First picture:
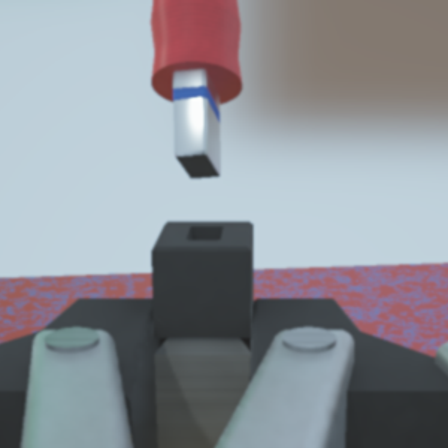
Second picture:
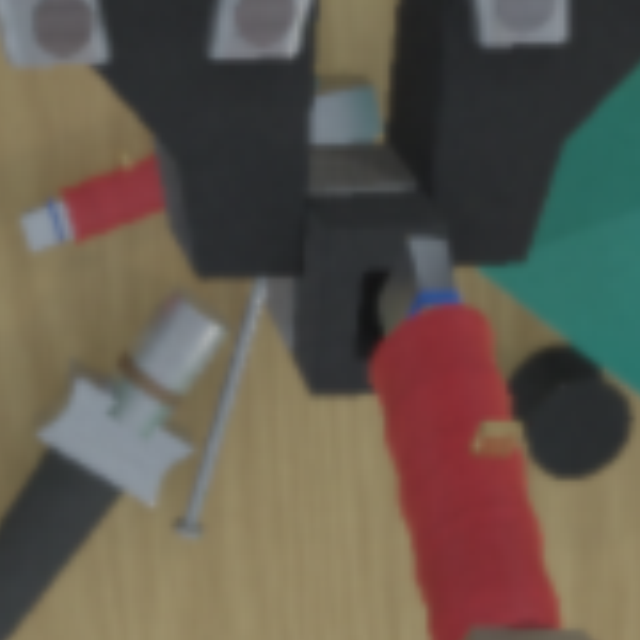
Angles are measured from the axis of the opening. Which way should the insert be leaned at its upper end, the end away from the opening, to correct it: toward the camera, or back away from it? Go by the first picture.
Toward the camera
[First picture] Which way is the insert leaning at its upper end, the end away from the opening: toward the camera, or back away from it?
Back away from it
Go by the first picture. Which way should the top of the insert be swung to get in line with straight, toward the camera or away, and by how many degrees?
Toward the camera, 28°
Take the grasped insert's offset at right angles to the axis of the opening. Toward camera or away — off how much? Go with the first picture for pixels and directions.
6.0 mm toward the camera.
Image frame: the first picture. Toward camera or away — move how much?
6.0 mm away from the camera.
